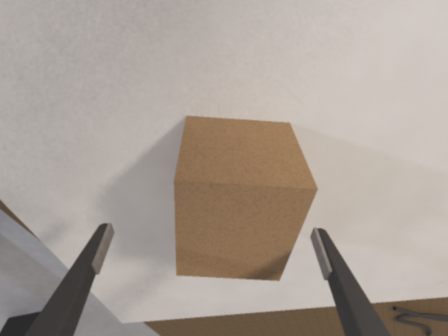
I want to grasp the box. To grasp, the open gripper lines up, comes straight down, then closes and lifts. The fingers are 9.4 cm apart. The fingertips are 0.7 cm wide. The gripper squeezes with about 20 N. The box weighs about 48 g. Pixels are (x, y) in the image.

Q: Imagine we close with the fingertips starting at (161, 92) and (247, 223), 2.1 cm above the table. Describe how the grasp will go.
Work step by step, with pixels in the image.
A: Way in: a finger hits the box at (247, 272).
Answer: A finger hits the box on the way in.
